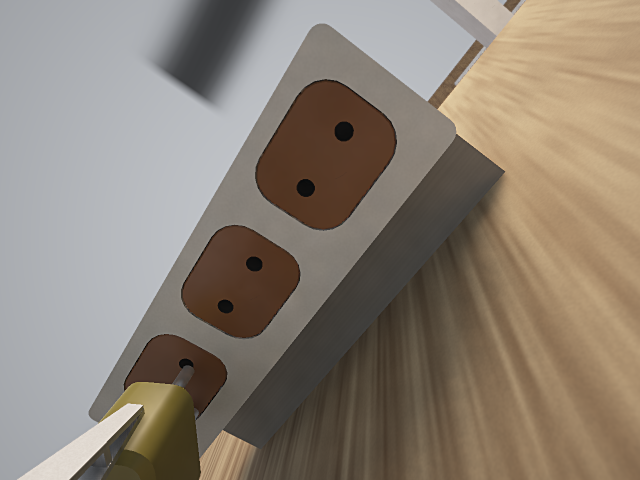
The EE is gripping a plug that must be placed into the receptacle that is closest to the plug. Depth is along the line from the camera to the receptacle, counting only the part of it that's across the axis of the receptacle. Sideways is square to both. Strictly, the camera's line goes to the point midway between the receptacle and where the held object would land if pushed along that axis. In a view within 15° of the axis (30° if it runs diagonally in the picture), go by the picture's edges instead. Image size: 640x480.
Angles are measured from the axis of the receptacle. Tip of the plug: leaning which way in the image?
Right

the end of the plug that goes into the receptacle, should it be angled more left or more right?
left

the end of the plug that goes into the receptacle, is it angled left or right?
right

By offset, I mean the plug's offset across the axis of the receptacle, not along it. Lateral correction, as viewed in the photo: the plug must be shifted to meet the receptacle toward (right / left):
Left

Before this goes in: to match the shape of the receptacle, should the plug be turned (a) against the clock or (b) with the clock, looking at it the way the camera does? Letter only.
b

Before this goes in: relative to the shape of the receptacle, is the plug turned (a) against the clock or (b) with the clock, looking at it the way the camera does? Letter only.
a

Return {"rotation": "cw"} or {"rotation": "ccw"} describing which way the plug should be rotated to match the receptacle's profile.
{"rotation": "cw"}
